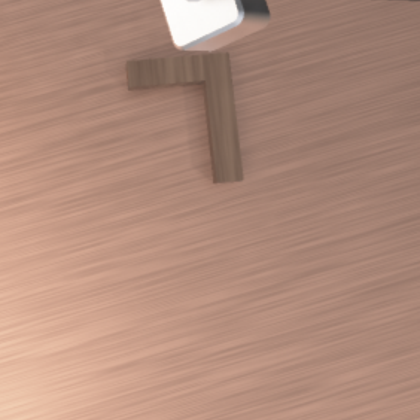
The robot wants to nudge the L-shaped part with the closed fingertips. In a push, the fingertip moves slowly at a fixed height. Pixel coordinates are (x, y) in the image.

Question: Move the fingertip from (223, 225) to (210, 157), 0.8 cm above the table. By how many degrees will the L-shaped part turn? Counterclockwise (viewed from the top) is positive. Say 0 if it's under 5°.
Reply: 0
